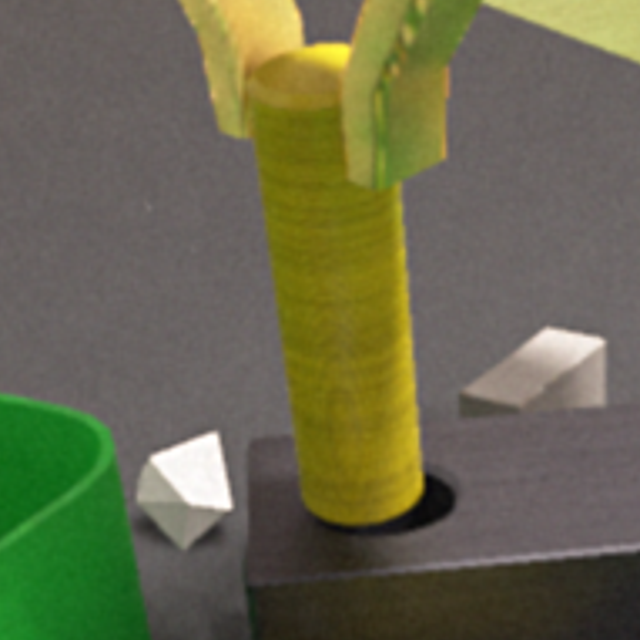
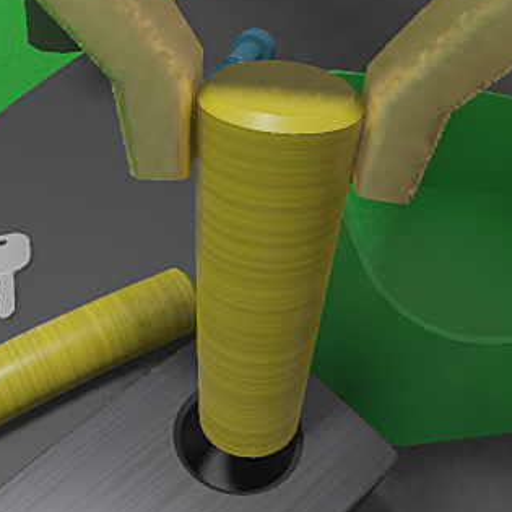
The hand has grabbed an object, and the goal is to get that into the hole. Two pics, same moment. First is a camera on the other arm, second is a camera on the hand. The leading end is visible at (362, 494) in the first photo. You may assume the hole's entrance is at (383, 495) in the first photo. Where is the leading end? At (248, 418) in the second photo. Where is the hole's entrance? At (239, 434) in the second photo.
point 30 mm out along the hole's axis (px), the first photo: (372, 362)
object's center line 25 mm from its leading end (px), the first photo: (351, 391)
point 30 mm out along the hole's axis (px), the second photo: (255, 368)
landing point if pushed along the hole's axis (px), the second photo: (248, 421)
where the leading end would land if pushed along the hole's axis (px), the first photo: (363, 500)
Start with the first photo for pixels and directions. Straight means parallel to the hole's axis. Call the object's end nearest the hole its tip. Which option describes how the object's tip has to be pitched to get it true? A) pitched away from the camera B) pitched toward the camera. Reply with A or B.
B
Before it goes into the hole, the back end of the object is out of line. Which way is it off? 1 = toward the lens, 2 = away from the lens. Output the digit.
1
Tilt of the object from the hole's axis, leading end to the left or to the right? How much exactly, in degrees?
0°
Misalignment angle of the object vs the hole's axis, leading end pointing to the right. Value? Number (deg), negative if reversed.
0
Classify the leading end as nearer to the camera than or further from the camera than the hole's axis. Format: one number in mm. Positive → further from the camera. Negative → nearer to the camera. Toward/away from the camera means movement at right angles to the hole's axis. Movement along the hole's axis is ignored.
-1.2
